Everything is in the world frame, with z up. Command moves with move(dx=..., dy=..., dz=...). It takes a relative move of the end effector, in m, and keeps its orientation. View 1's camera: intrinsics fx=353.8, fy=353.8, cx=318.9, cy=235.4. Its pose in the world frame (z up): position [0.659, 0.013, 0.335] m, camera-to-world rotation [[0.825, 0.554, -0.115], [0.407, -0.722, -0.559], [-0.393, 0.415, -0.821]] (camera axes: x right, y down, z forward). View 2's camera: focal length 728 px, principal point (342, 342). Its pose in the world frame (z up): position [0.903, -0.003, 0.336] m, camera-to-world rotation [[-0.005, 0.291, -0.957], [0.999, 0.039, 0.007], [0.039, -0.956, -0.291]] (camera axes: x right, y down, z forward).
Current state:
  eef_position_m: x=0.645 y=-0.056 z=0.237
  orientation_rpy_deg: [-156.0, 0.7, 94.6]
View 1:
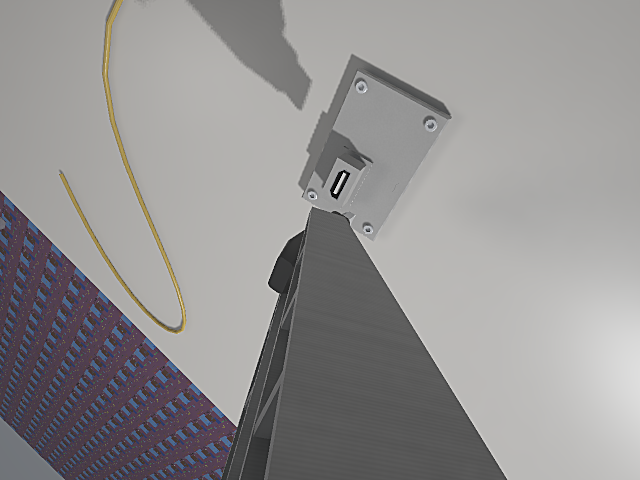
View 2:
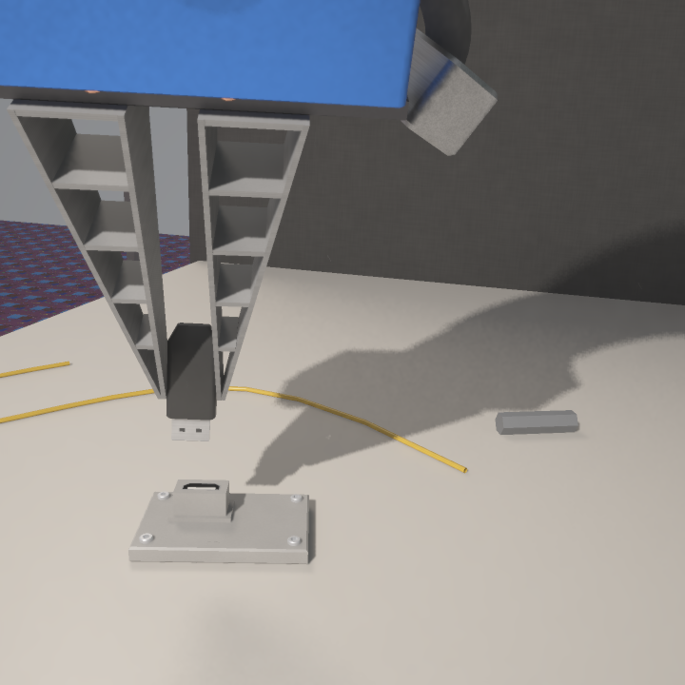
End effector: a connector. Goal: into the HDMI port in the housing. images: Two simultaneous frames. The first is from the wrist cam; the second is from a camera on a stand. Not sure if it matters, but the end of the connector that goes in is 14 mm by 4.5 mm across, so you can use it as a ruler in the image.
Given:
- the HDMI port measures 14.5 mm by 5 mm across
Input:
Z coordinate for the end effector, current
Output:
0.237 m

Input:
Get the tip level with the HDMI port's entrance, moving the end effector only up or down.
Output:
move(dx=0.000, dy=0.000, dz=-0.027)
